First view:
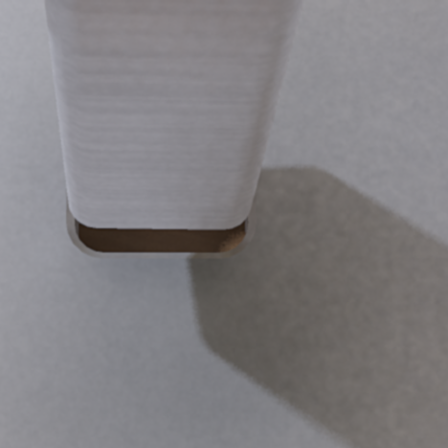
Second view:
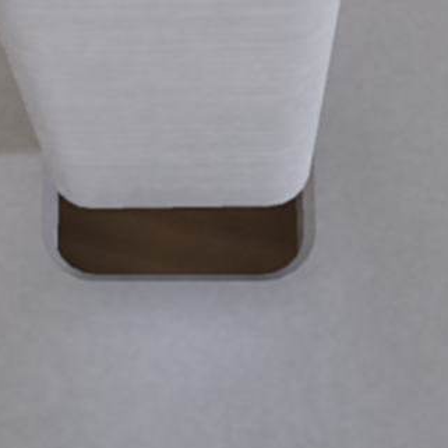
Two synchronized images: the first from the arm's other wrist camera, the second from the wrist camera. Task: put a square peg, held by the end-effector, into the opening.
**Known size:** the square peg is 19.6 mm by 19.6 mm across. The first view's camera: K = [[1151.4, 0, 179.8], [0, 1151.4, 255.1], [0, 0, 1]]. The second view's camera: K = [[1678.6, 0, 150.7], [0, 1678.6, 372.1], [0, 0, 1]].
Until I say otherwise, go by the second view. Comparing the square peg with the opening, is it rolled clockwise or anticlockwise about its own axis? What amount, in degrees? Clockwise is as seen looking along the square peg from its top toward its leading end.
0 degrees
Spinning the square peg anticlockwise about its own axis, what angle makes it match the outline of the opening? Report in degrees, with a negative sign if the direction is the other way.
0
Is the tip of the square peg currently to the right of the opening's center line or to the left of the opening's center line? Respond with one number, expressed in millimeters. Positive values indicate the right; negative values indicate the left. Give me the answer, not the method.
0.0
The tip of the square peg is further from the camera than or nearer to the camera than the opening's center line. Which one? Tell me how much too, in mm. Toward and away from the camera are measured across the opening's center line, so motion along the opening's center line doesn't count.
further, 1.1 mm
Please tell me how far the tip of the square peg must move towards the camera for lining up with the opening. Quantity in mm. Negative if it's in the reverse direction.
1.1
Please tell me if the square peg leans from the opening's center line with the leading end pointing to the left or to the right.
right
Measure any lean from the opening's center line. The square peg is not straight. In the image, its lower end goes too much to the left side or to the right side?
right
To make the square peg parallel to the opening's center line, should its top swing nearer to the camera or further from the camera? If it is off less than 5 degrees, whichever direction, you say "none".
further
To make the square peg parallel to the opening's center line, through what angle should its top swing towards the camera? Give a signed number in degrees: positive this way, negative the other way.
-8
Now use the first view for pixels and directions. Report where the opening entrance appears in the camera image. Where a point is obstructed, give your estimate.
[161, 166]
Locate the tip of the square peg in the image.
[159, 150]
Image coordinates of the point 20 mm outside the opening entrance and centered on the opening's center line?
[158, 108]
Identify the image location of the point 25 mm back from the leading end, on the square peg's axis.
[167, 27]
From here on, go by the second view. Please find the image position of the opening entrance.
[178, 154]
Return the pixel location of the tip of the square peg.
[180, 87]
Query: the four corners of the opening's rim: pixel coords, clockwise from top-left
[56, 42], [299, 42], [306, 270], [51, 270]
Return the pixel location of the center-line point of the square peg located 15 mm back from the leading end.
[174, 15]
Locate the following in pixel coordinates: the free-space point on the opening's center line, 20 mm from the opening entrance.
[182, 36]
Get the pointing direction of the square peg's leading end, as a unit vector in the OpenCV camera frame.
[0.04, 0.16, 0.99]
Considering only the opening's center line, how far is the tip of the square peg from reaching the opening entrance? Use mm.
9.9 mm
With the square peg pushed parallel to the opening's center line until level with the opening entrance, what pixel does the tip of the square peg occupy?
[178, 141]
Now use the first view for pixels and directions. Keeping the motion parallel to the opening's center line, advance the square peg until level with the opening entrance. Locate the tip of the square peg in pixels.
[161, 175]
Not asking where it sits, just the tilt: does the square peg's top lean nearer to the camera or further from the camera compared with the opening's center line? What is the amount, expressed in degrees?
further, 8 degrees
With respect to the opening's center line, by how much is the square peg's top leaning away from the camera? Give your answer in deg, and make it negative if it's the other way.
8
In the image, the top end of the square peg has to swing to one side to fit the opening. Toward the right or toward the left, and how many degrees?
Toward the left, 3°
